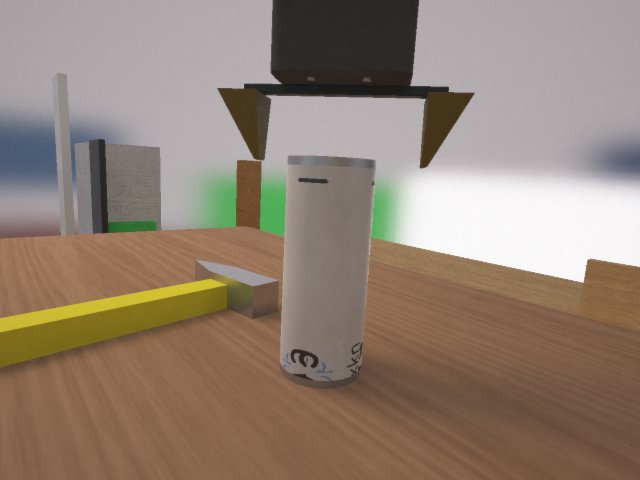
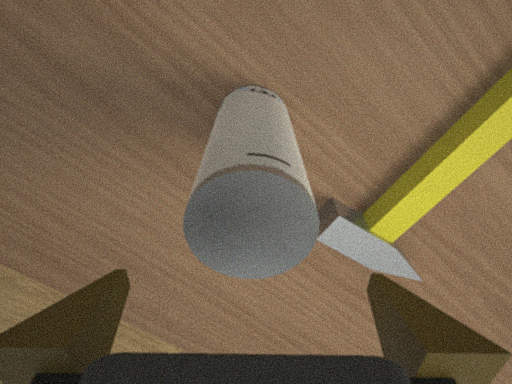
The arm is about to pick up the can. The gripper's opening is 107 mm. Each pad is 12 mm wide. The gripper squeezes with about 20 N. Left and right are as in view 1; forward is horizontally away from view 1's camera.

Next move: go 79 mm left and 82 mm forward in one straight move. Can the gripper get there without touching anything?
Yes
